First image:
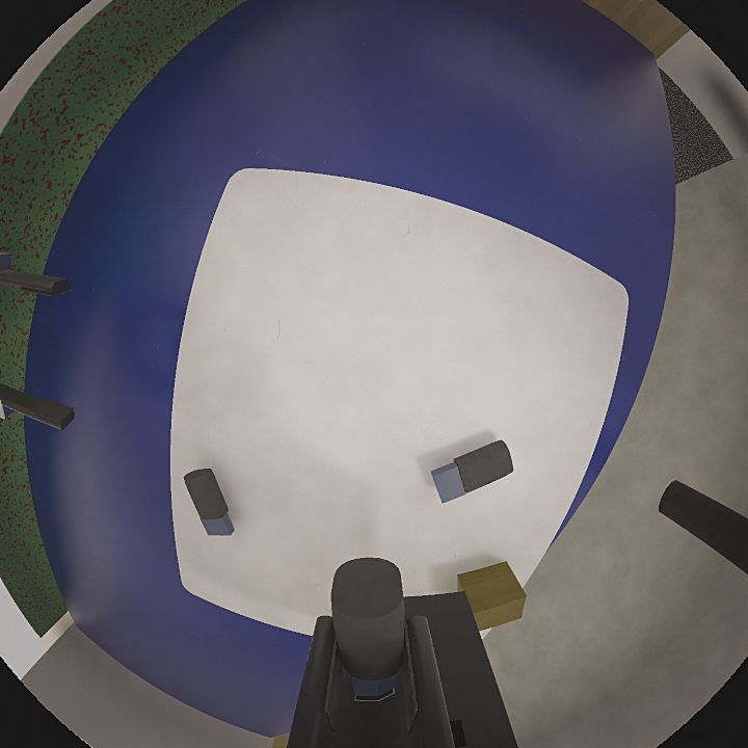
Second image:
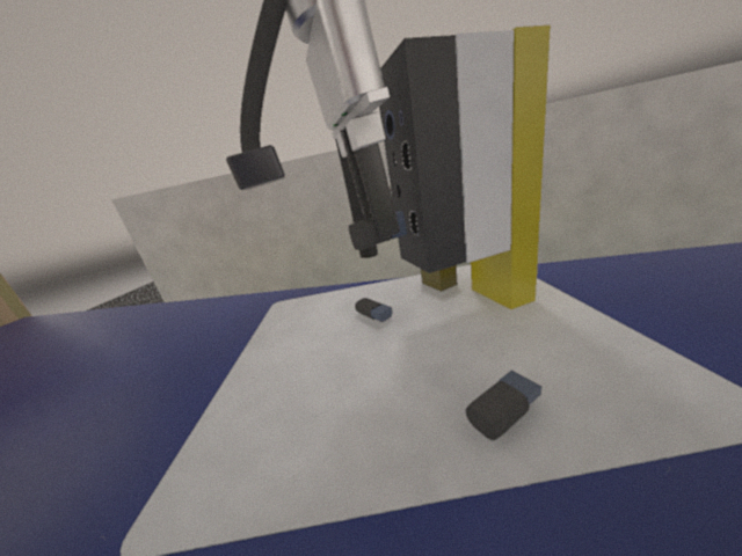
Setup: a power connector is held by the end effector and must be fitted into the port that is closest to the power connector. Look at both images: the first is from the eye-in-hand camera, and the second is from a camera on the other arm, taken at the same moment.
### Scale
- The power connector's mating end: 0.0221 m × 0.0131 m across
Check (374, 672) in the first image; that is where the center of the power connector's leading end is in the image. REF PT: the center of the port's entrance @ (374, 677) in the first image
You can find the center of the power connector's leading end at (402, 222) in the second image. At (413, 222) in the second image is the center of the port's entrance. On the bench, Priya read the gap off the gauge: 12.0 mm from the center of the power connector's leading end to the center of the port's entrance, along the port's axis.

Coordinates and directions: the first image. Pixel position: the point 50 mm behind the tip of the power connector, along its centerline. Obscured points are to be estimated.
(367, 587)

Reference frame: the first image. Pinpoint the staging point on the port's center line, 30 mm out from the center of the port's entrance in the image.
(374, 644)

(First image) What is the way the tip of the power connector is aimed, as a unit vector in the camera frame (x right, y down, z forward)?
[0.04, 1.00, 0.06]

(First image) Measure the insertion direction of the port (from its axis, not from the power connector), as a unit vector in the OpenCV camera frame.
[0.00, 0.99, 0.11]

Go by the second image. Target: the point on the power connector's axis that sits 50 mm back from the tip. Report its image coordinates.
(353, 237)

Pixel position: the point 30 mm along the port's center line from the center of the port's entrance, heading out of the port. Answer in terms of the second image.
(385, 229)

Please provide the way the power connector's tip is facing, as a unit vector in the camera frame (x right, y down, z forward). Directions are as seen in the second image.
[0.91, -0.33, 0.25]

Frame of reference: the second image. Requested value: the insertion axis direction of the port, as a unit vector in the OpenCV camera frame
[0.93, -0.27, 0.23]

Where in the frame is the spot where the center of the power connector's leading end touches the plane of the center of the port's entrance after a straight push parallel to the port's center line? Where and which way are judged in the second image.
(413, 219)

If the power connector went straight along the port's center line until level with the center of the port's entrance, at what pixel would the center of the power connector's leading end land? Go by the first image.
(374, 683)

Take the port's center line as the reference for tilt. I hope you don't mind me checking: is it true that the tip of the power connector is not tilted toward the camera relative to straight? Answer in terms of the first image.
No

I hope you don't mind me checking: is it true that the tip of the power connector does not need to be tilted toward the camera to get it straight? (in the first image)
Yes

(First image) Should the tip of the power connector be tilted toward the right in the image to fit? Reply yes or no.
no

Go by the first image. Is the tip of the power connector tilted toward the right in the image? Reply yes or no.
yes

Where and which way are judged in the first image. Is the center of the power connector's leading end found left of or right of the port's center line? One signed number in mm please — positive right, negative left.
0.1

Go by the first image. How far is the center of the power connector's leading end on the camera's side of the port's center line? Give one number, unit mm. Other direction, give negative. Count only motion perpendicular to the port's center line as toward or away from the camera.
3.1

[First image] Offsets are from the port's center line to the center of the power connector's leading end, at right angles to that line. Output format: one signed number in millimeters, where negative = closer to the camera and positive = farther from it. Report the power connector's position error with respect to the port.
-3.1
